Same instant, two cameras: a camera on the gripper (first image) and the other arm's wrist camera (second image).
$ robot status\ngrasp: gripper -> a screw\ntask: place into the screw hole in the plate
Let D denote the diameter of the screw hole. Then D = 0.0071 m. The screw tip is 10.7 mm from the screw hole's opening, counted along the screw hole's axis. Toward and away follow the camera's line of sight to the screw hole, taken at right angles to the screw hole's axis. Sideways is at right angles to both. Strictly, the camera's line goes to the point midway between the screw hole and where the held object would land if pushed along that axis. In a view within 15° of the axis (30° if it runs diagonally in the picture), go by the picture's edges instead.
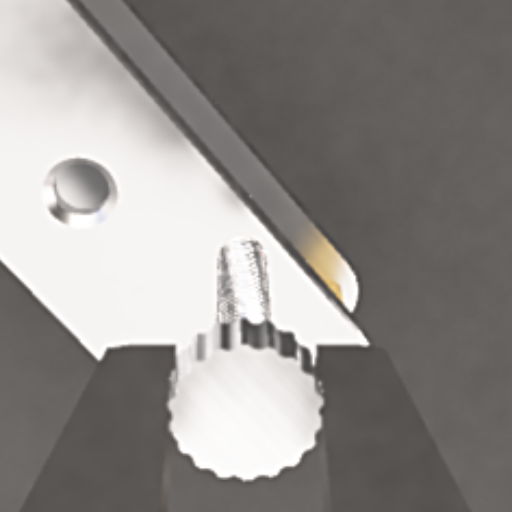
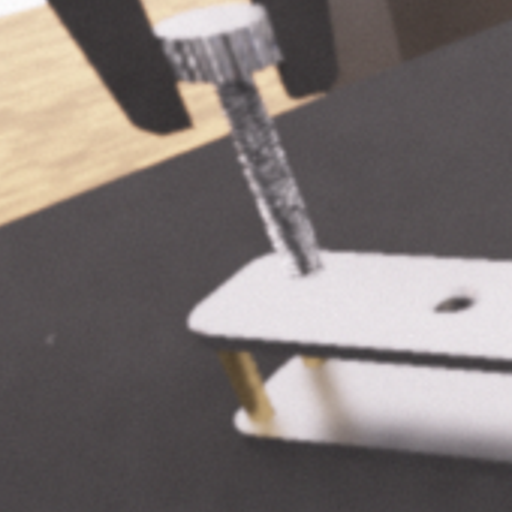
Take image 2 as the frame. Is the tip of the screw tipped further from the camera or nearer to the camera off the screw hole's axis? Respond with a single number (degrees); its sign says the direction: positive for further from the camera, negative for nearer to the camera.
+1
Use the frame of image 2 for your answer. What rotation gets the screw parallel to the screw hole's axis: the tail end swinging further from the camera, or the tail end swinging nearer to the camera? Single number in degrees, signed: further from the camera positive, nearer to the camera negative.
+1
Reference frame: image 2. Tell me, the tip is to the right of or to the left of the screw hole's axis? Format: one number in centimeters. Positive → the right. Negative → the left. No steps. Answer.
-2.08
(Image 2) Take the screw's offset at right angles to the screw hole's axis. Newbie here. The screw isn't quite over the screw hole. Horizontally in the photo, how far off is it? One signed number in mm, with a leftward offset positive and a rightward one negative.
+20.8 mm
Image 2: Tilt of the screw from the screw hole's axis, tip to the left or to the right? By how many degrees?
1° right
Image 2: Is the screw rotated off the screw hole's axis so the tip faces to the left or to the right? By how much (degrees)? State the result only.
1° right
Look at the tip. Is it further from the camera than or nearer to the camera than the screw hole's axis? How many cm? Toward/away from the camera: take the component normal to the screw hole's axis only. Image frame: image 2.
0.17 cm nearer
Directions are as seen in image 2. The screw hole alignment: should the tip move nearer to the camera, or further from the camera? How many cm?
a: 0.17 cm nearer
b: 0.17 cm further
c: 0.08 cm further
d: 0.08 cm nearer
b
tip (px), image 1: (242, 258)
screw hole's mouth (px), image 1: (80, 193)
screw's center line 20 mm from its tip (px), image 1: (244, 337)
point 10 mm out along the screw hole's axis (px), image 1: (69, 224)
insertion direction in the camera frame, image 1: [0.00, -0.39, 0.92]
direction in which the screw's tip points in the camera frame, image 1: [-0.02, -0.38, 0.93]
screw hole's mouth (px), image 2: (453, 299)
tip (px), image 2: (306, 271)
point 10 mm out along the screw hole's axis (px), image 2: (438, 242)
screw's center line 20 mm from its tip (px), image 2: (255, 139)
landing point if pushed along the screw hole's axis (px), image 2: (329, 333)
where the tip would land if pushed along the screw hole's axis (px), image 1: (242, 222)
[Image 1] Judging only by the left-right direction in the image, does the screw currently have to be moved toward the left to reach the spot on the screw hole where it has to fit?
Yes
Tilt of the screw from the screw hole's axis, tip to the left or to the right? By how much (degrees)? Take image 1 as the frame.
1° left
